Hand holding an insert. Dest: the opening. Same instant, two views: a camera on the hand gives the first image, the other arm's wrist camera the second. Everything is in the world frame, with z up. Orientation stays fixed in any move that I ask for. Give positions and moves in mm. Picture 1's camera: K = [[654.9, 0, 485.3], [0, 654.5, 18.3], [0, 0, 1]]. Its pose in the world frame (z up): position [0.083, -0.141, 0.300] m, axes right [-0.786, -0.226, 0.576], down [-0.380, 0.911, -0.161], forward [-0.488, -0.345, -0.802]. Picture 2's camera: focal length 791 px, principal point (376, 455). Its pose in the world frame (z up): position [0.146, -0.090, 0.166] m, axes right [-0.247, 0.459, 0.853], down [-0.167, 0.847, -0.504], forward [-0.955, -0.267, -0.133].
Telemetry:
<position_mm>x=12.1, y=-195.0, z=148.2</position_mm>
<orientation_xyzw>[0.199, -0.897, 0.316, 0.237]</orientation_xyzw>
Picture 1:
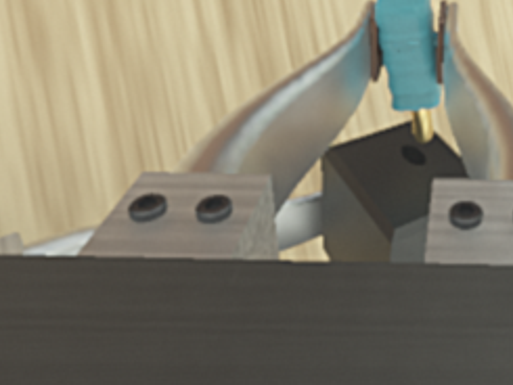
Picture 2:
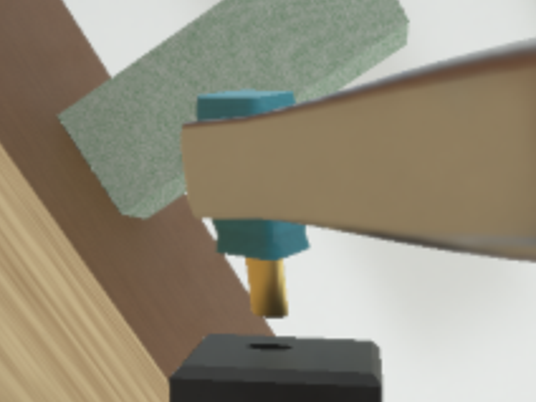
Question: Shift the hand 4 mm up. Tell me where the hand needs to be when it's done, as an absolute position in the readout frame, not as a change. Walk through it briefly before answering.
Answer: Now at x=12.1, y=-195.0, z=148.2
Move by x=0.0, y=0.0, z=4.0
x: 12.1 + 0.0 = 12.1
y: -195.0 + 0.0 = -195.0
z: 148.2 + 4.0 = 152.2
Answer: x=12.1, y=-195.0, z=152.2

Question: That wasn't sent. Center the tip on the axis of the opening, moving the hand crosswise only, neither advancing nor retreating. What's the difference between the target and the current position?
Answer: x=2.6, y=1.8, z=0.0
